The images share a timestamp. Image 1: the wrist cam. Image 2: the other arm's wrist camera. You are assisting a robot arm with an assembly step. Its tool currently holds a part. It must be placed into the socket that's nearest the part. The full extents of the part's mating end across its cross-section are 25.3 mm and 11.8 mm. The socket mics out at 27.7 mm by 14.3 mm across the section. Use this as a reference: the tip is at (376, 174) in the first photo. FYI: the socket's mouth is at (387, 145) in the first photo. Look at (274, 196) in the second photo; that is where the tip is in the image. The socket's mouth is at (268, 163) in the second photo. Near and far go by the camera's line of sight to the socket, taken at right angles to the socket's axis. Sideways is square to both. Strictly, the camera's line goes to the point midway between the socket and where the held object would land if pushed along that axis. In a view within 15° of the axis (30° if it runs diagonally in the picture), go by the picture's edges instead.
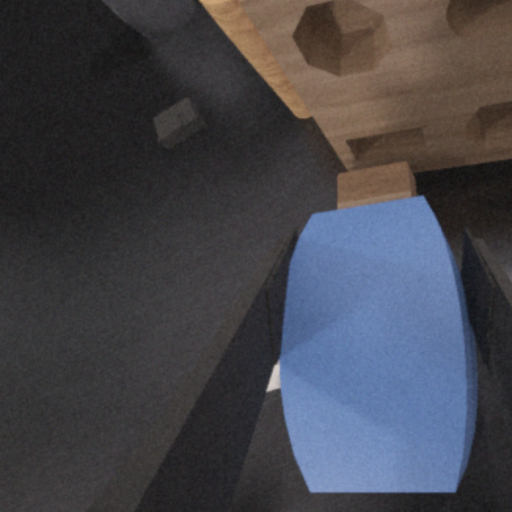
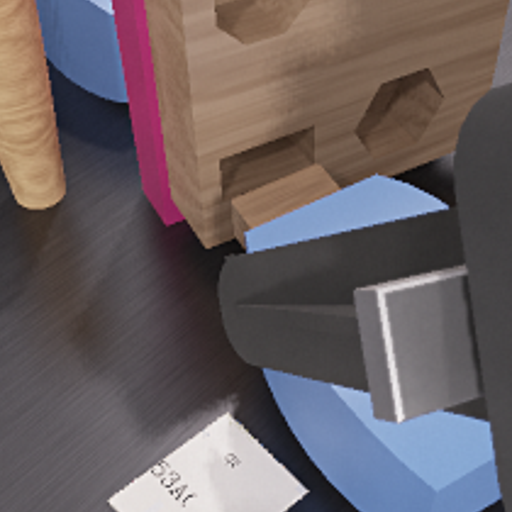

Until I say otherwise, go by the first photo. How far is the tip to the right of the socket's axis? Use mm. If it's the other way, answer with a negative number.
-4

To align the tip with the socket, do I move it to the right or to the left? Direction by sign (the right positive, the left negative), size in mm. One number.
+4
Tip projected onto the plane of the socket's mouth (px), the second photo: (253, 169)
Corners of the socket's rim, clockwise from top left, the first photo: (345, 140), (421, 127), (428, 149), (357, 160)

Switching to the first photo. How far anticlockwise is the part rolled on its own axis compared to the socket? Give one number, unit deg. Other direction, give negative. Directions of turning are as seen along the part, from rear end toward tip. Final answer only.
+1.7
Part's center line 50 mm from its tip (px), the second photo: (385, 338)
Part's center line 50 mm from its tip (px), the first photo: (385, 319)

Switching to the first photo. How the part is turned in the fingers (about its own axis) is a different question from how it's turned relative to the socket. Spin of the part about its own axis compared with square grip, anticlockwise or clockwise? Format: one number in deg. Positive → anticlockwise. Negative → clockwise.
+16.1

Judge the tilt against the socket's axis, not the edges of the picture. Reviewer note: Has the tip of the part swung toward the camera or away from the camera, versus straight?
The tip has swung 3.0° toward the camera.

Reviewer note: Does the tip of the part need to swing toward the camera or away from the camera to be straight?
The tip needs to swing 3.0° away from the camera.
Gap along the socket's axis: 11 mm
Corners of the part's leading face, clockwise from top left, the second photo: (231, 199), (315, 163), (314, 194), (233, 229)

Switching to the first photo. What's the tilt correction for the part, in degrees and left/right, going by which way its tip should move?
2.2° right

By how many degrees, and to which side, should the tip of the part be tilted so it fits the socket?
2.2° to the right
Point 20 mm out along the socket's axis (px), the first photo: (389, 193)
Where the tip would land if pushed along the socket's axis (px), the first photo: (376, 147)
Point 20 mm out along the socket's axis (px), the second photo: (306, 210)
